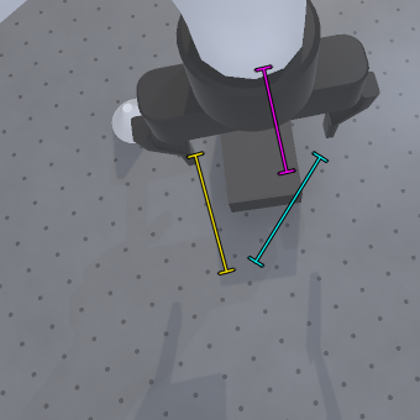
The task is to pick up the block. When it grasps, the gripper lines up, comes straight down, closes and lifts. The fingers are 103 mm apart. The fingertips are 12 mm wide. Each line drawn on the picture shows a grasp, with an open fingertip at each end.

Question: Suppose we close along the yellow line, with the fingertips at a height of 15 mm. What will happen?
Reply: The fingers miss it, and close on air.
